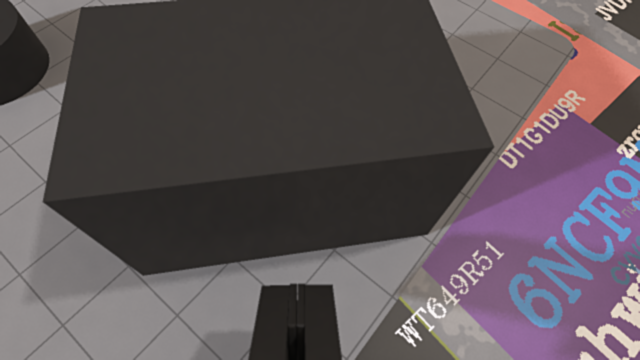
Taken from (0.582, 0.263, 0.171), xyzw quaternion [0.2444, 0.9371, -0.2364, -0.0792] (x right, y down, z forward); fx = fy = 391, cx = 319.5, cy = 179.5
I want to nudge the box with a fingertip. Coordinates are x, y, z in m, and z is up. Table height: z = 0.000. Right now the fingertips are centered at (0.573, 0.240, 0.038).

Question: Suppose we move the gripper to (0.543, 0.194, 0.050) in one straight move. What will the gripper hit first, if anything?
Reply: The box

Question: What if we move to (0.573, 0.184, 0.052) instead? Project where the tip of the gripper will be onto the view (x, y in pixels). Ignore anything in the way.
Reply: (221, 159)

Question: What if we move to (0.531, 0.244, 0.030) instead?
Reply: (402, 266)
